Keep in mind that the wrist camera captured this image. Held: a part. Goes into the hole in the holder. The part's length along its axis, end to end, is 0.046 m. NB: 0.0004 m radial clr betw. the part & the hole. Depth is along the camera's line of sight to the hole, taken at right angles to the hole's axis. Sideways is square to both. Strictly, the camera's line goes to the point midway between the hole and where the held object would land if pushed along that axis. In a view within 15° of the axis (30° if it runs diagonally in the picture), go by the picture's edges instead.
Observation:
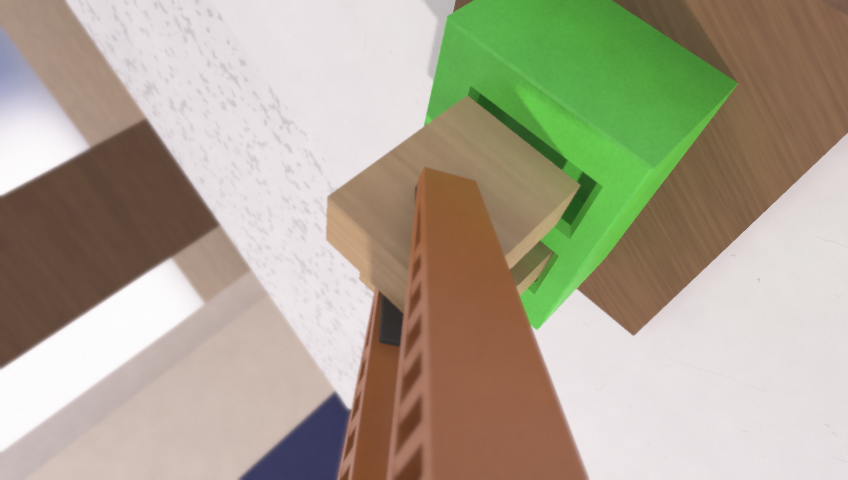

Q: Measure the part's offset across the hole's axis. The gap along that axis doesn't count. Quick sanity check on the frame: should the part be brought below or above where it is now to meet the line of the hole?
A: Below

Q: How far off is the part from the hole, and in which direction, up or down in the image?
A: 2 mm up

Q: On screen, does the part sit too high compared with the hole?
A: Yes

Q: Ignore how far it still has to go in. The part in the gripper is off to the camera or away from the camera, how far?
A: Away from the camera, 1 mm.

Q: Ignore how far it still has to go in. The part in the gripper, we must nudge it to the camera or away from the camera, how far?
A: To the camera, 1 mm.
